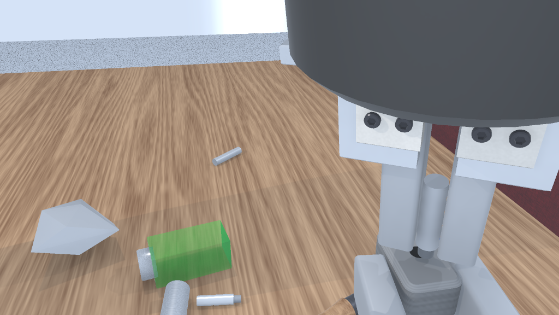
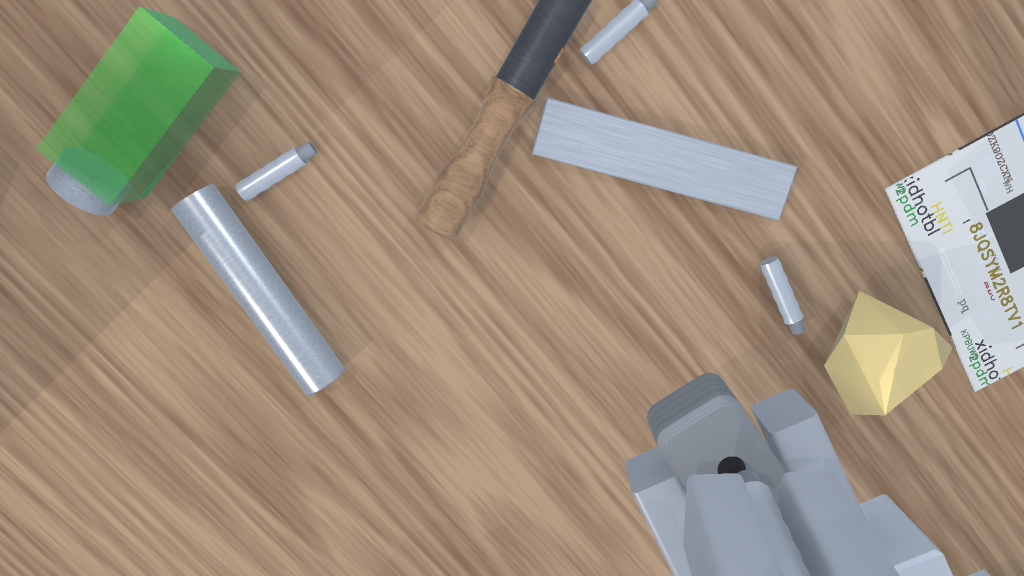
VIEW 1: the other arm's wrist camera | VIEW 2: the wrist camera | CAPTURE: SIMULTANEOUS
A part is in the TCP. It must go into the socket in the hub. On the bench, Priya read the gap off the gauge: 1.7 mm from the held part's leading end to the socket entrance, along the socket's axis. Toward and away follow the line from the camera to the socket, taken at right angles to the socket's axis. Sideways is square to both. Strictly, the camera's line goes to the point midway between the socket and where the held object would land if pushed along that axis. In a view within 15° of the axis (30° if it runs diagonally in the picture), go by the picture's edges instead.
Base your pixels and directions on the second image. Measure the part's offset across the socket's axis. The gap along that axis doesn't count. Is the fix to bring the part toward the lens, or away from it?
Toward the lens, 3 mm.

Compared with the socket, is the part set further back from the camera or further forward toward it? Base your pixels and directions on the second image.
Further back

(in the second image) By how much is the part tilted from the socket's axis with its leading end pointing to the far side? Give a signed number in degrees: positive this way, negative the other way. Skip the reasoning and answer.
-8

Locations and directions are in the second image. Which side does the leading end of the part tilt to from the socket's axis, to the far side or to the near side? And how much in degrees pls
near side, 8 degrees

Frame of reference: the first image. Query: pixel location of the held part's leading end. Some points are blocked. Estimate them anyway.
(425, 253)

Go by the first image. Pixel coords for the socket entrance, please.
(418, 252)

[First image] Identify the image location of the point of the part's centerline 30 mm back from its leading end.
(434, 191)

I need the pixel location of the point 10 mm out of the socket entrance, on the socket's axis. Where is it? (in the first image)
(421, 230)

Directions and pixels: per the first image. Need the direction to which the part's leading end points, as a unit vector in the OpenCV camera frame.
[0.11, 0.80, 0.59]

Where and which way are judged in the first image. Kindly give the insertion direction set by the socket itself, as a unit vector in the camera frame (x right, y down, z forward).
[0.04, 0.88, 0.47]

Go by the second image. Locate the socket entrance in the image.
(731, 469)

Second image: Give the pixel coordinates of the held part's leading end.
(745, 479)

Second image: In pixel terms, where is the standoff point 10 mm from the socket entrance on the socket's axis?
(744, 491)

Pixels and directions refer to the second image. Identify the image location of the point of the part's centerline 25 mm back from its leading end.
(779, 559)

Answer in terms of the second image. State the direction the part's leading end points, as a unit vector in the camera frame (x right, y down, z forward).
[0.01, -0.39, 0.92]

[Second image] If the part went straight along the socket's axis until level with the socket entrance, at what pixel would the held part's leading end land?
(743, 476)

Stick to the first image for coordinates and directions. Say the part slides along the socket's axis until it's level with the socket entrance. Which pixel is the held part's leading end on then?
(425, 256)

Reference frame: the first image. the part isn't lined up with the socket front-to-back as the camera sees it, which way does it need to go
back, away from the camera

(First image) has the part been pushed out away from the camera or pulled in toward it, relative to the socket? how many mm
pulled in toward the camera, 2 mm
